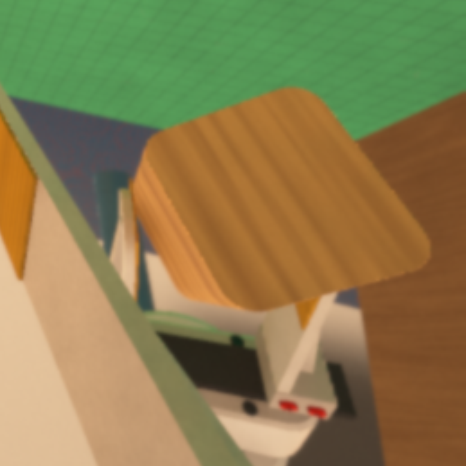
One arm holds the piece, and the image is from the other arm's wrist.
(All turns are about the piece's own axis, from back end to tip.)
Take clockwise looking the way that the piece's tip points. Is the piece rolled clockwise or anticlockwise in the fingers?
Clockwise

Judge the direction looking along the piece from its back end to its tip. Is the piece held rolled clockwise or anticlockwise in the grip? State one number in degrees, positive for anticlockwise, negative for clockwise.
-24.2

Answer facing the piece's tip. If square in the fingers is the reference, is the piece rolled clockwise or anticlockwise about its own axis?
Anticlockwise

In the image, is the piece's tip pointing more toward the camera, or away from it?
Toward
